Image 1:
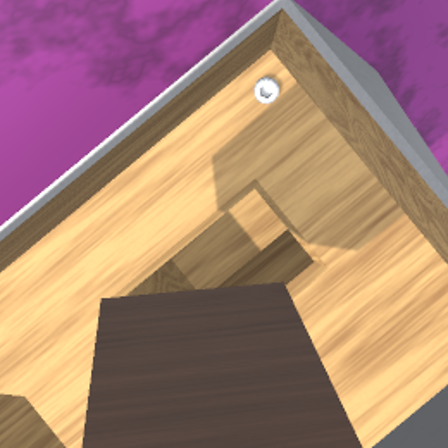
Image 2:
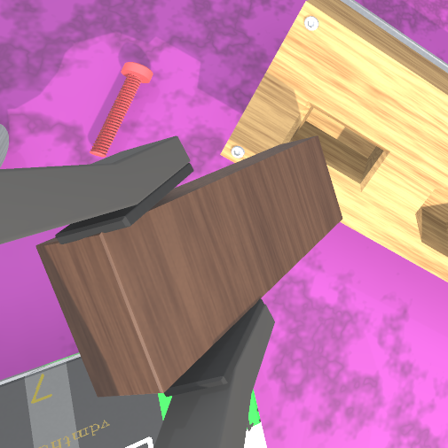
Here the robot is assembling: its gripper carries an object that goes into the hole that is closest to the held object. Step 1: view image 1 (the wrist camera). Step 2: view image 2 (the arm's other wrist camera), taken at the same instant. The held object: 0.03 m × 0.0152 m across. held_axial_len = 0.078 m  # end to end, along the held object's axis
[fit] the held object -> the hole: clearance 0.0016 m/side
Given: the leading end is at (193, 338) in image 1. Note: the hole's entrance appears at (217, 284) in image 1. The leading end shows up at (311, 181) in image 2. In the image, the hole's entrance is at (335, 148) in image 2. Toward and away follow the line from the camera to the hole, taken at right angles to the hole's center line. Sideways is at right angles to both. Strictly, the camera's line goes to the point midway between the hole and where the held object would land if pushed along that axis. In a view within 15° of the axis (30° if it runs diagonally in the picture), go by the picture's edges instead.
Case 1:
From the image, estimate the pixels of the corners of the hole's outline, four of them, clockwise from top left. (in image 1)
(121, 302), (253, 192), (314, 266), (181, 376)

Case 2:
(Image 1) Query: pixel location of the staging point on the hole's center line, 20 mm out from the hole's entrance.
(202, 346)

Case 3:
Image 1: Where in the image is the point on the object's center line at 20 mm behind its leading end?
(202, 396)

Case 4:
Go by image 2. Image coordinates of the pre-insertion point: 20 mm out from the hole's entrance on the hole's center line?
(324, 170)

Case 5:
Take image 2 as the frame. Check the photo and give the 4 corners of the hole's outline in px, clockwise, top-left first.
(309, 107), (383, 152), (359, 186), (287, 144)

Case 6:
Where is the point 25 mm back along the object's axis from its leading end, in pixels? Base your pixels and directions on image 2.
(271, 207)

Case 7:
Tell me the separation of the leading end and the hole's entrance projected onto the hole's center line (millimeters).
24.6

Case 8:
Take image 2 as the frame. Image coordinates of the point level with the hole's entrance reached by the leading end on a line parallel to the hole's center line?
(326, 152)

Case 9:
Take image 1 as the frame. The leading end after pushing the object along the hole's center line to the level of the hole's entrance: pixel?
(214, 264)

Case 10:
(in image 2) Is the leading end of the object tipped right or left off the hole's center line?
right

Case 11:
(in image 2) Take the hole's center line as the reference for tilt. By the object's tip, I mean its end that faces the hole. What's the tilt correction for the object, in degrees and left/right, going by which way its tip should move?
15° left

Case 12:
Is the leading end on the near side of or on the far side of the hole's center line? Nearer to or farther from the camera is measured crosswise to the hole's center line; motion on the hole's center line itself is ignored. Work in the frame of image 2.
far side

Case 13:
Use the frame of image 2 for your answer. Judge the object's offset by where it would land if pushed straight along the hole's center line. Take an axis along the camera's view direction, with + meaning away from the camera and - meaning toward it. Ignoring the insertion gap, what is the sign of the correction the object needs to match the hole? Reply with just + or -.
-

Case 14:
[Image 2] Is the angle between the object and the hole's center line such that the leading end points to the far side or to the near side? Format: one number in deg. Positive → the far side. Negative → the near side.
+2

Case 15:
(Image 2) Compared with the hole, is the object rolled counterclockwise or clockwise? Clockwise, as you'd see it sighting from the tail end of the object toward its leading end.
clockwise

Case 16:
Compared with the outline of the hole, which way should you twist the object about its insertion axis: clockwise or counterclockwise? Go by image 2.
Twist it counterclockwise.

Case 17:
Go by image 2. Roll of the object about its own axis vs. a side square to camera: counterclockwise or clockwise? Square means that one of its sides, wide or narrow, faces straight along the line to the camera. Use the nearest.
clockwise

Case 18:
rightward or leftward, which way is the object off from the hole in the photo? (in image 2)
leftward
